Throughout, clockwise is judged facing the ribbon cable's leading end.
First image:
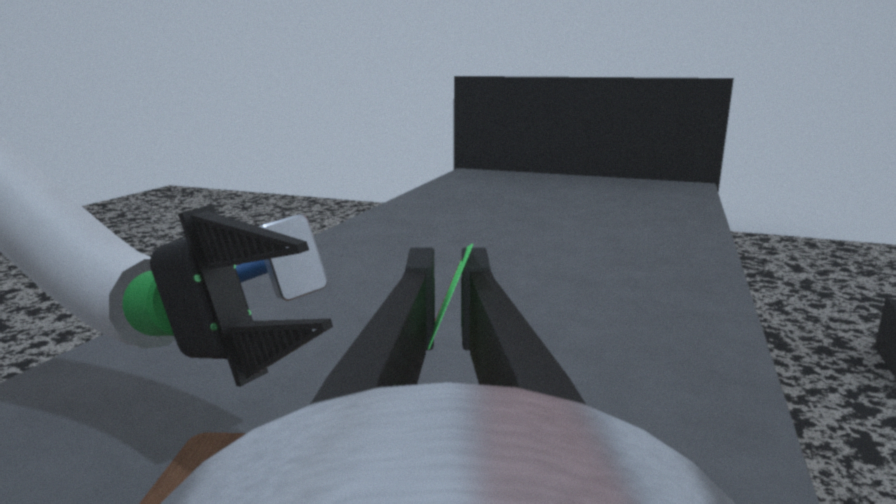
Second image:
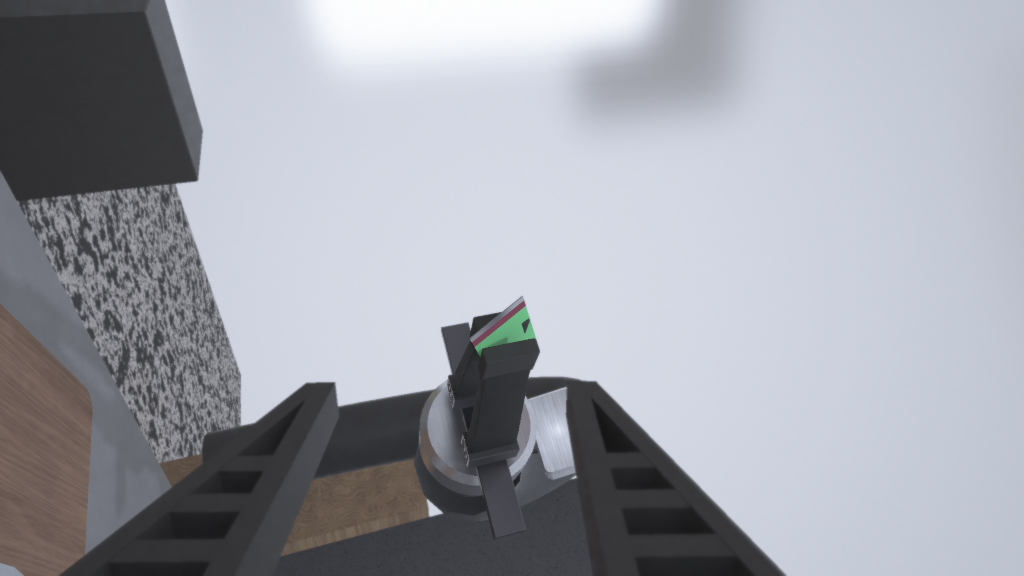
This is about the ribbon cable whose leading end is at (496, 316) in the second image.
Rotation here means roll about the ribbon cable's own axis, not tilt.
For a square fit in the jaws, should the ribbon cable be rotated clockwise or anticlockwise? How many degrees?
clockwise, 23°
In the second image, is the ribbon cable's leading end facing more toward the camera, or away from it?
toward
